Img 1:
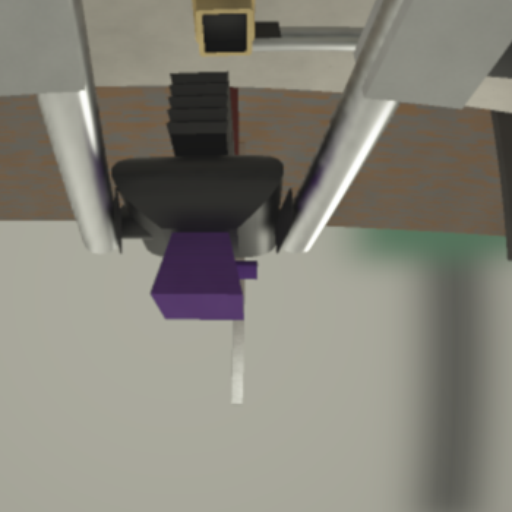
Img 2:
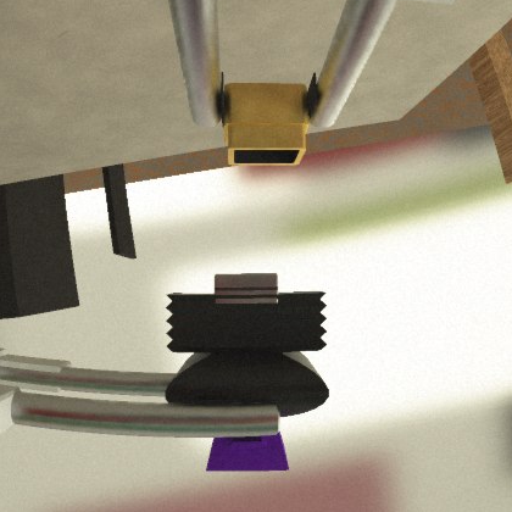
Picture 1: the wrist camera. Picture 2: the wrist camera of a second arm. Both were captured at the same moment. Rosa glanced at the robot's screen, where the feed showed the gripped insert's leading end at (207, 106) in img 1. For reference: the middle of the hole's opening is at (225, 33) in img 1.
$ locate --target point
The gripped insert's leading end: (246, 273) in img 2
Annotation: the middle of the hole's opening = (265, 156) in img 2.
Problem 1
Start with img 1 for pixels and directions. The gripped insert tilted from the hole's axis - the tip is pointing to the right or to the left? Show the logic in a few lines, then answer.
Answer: Tip at (207, 106)
50 mm back along its center line: (203, 239)
If it were straight, that would be at (209, 239)
The difference has a component of 6.5 px to the left
At about 3.27 px/mm, that's 6.5 / 3.27 = 2.0 mm
Its rear end leans asin(2.0 / 50) = 2° that way, so its tip points to the right
Final answer: right

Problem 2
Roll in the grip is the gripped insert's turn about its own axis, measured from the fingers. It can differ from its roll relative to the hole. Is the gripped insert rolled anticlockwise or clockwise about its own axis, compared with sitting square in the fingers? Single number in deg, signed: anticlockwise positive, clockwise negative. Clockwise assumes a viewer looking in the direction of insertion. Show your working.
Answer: Across its tip, its midline runs from (184, 106) to (230, 105)
Square in the fingers, that would run from (183, 104) to (230, 107)
So it's rolled about 9° anticlockwise
Final answer: 9

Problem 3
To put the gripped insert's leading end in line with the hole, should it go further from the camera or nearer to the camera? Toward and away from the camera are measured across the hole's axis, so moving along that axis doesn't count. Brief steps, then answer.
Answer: Img 1: tip at (207, 106), hole at (225, 33)
Img 2: tip at (246, 273), hole at (265, 156)
Let g be the gap along the axis, d the offset away from img 1's camera, and s the offset to the right in img 1
s ≈ -7.7 mm
In img 1 it looks 25.0 mm out along the axis: 0.72 g + 0.69 d + 0.02 s = 25.0
In img 2 it looks -7.7 mm across the axis (right is positive): 1.0 d + 0.08 s = -7.7
Solving: g = 41.7 mm, d = -7.1 mm
Final answer: further

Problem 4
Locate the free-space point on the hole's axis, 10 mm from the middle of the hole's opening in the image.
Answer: (226, 51)

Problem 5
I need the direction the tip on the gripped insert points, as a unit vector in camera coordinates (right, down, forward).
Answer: [0.05, -0.96, 0.28]

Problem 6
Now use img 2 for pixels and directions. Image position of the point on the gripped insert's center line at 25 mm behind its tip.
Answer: (246, 340)

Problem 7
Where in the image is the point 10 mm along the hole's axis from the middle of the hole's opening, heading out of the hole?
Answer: (266, 183)

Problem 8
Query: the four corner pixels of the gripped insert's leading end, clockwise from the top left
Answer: (215, 273), (218, 273), (274, 272), (276, 272)

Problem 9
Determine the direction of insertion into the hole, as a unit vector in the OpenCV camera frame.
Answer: [0.00, -0.97, 0.26]

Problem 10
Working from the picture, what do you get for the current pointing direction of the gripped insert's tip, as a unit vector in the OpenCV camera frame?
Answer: [-0.01, -0.98, 0.22]

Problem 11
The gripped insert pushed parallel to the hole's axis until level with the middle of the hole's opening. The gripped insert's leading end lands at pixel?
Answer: (245, 162)

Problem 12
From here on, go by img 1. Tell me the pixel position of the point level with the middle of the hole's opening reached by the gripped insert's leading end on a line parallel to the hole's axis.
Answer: (204, 22)
